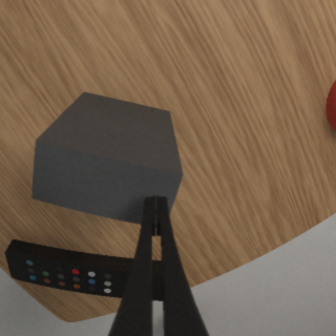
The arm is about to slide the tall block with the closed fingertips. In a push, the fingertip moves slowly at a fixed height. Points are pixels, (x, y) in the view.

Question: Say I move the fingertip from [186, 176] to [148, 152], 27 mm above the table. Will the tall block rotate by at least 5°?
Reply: No.
